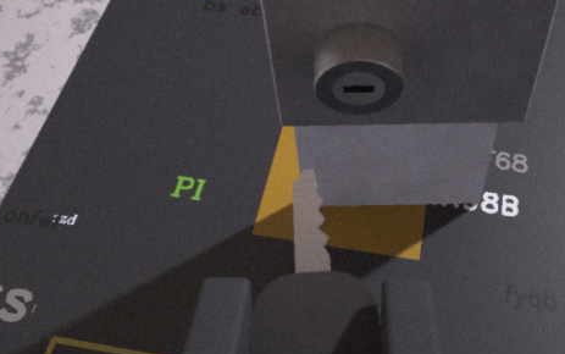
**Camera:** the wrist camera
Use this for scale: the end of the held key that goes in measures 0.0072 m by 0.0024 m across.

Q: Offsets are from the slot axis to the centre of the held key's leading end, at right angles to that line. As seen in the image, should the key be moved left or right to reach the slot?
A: Right
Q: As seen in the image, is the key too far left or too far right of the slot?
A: Too far left
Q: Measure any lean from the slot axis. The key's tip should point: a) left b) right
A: b
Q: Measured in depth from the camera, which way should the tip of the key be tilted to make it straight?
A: Away from the camera
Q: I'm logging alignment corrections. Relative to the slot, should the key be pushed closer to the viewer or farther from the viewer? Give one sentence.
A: It should be pushed farther from the viewer.
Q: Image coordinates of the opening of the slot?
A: x=358, y=89
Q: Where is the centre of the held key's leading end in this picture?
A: x=309, y=170
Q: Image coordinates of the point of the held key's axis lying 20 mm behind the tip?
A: x=313, y=267
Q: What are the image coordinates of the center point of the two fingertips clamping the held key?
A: x=316, y=327
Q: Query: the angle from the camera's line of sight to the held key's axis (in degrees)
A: 79
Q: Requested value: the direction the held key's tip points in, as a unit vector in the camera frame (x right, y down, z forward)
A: [-0.06, -0.94, 0.33]
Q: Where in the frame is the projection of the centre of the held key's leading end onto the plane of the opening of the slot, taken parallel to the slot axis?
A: x=312, y=62
